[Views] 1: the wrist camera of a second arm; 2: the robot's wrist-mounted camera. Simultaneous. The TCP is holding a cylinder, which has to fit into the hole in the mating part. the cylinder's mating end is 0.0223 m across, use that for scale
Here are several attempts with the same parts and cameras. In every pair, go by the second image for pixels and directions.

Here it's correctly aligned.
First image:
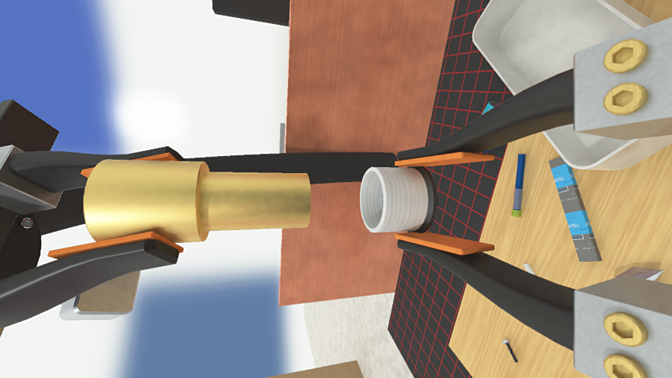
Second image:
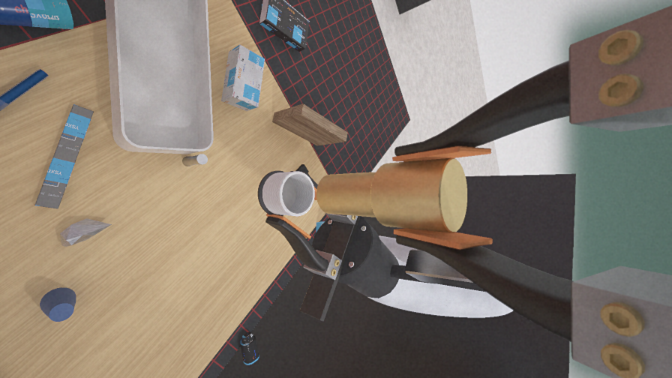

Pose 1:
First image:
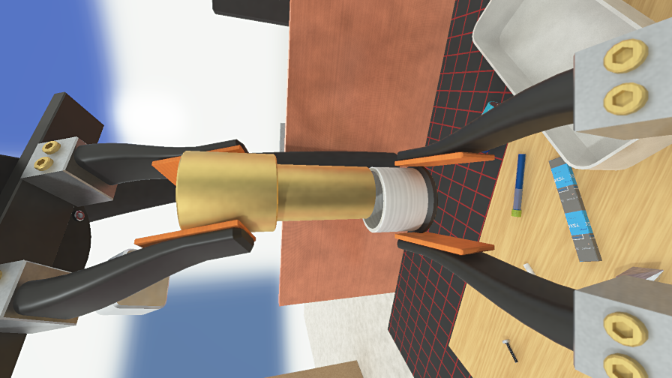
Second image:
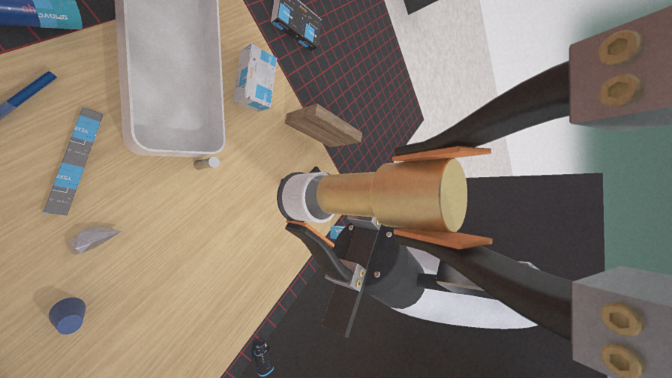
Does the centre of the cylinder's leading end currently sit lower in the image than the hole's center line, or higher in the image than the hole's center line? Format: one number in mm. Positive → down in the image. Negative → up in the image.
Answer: -1.8
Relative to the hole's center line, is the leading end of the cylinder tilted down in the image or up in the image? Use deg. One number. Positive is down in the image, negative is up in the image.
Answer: -1
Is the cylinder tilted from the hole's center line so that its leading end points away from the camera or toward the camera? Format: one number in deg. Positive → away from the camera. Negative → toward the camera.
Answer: -2
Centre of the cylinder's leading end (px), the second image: (330, 194)
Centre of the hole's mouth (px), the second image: (322, 197)
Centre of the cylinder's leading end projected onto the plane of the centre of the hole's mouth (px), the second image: (326, 194)
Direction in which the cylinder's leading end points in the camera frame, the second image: [-0.73, 0.01, 0.68]

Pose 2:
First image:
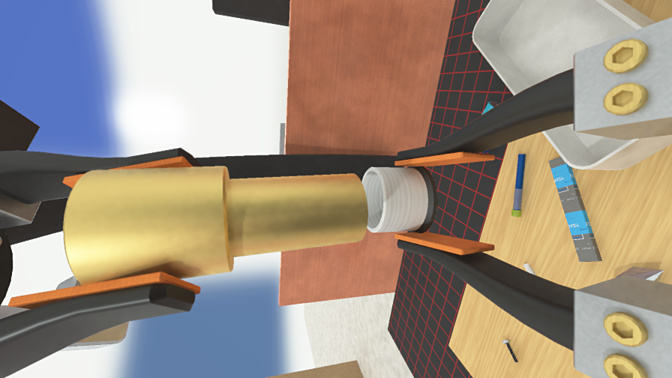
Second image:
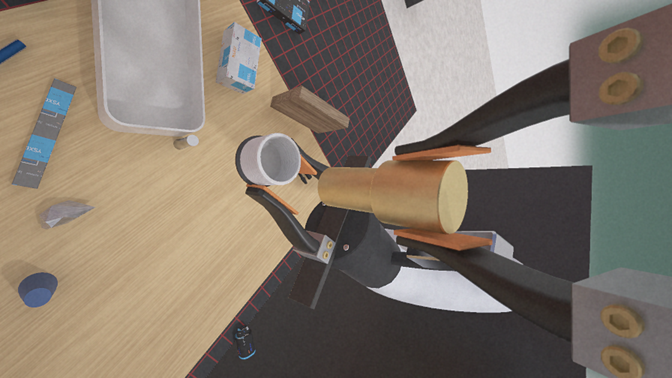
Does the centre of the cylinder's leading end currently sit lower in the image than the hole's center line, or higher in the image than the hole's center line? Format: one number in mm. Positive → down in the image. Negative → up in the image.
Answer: 17.4
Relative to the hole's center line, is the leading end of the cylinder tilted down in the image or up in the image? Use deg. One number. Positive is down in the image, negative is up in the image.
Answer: -4
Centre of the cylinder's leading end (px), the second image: (332, 186)
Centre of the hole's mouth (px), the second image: (280, 159)
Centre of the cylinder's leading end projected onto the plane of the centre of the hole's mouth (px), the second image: (312, 186)
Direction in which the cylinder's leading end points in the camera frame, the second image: [-0.71, -0.07, 0.70]
